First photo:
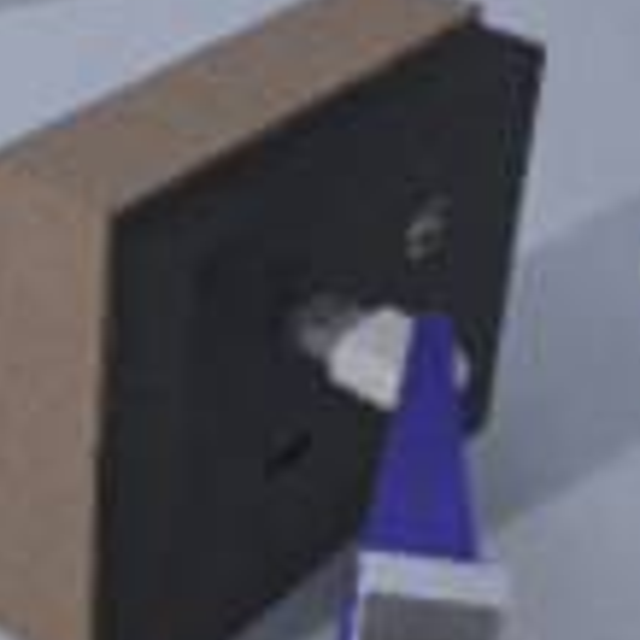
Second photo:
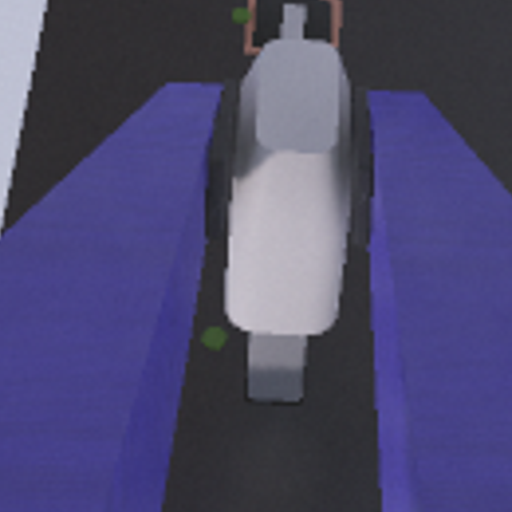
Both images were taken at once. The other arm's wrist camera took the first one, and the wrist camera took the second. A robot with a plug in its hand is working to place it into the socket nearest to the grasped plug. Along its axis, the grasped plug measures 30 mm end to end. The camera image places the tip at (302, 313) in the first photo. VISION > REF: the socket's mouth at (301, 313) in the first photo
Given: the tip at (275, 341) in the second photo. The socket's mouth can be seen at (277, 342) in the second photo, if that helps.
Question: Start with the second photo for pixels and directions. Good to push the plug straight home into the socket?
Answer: Yes. It's lined up and straight, so guide it straight in.
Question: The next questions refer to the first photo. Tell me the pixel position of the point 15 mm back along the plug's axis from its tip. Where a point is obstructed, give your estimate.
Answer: (373, 349)
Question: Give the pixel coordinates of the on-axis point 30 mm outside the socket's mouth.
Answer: (448, 383)
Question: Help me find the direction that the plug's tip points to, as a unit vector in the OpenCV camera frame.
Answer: [-0.77, -0.35, 0.54]
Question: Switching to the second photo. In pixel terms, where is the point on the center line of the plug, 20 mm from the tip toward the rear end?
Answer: (290, 185)
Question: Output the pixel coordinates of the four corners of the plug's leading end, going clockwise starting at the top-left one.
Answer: (252, 283), (304, 286), (300, 403), (245, 400)
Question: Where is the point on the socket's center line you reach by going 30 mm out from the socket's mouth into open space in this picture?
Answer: (292, 94)
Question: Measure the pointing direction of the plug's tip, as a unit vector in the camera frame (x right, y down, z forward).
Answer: [-0.07, 0.73, 0.68]
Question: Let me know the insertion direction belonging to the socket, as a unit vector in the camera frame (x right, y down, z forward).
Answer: [-0.05, 0.74, 0.68]
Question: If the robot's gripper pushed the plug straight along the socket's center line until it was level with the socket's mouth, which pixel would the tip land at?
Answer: (275, 343)
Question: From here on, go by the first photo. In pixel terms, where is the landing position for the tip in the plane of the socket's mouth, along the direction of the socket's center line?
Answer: (301, 313)
